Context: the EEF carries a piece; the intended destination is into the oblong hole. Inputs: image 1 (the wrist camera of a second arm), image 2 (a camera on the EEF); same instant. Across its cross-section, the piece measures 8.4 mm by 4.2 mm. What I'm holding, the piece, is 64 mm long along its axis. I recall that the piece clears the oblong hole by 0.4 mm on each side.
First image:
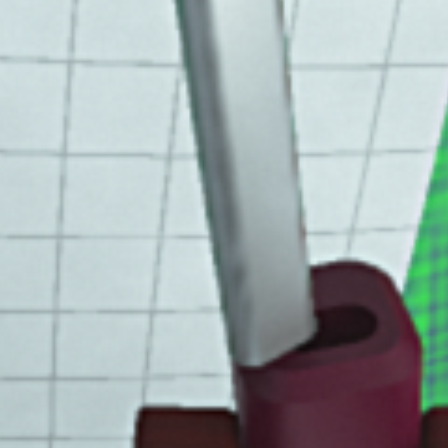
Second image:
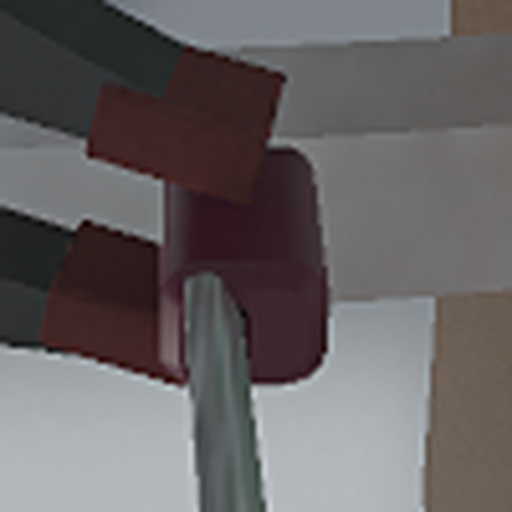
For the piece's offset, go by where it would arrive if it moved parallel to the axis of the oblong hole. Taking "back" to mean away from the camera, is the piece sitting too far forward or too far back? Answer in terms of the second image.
too far forward

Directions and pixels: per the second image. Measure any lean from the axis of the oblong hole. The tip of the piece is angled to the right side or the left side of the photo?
It is angled to the left side.

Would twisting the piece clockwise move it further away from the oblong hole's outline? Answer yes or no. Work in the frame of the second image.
No

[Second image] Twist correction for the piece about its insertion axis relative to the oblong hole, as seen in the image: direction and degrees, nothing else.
clockwise 25°

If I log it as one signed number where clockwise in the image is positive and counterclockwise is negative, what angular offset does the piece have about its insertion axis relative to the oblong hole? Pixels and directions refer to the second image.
-25°

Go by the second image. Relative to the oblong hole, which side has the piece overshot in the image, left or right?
Left

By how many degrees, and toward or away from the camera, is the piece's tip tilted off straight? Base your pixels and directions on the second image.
2 degrees, away from the camera.

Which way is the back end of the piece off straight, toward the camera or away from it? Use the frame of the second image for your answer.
Toward the camera, by 2°.

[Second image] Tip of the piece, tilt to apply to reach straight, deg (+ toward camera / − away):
2°
